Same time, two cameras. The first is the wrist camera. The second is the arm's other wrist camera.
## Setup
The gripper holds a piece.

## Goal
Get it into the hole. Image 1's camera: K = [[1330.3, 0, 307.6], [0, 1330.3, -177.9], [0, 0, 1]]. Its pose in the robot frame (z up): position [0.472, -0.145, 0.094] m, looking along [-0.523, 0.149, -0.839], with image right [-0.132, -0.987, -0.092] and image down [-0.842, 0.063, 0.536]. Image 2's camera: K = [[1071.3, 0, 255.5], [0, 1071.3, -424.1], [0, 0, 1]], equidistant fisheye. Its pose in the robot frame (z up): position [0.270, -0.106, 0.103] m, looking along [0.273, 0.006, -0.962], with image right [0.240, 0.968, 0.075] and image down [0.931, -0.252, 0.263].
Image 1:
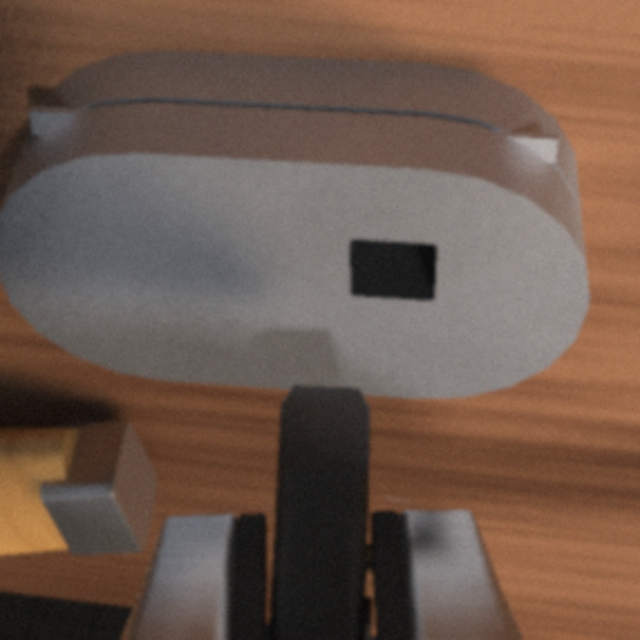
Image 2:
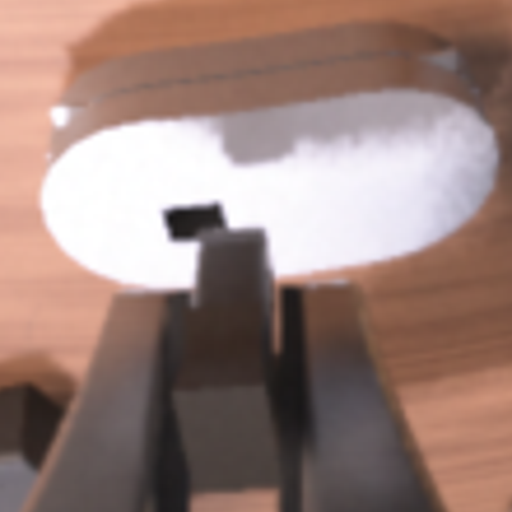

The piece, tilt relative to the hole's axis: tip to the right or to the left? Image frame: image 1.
Left
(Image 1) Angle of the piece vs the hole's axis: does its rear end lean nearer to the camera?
No
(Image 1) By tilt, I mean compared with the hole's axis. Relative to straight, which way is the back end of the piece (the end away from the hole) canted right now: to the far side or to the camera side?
Far side
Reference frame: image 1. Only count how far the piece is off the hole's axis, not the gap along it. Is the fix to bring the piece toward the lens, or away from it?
Toward the lens, 5.7 mm.
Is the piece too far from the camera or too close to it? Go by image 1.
Too far from the camera, by 5.7 mm.
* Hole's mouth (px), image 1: (392, 270)
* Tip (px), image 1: (327, 395)
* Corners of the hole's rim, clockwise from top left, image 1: (349, 238), (437, 244), (435, 301), (349, 296)
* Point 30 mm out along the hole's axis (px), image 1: (376, 610)
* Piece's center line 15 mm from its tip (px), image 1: (319, 590)
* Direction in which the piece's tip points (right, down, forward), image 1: [0.05, -0.79, 0.61]
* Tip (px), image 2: (237, 248)
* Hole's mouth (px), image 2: (195, 223)
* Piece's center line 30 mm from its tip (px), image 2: (230, 410)
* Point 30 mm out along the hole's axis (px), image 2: (205, 425)
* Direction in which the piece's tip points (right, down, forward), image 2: [0.00, 0.08, 1.00]
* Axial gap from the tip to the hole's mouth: 9.4 mm
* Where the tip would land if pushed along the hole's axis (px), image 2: (232, 190)
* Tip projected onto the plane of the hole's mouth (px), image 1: (335, 306)
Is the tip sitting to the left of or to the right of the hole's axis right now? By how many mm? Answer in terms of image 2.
Right, 4.7 mm
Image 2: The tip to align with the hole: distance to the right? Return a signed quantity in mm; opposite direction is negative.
-4.7
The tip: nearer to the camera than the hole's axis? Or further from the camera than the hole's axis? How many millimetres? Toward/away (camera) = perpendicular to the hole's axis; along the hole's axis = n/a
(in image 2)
Nearer, 6.1 mm
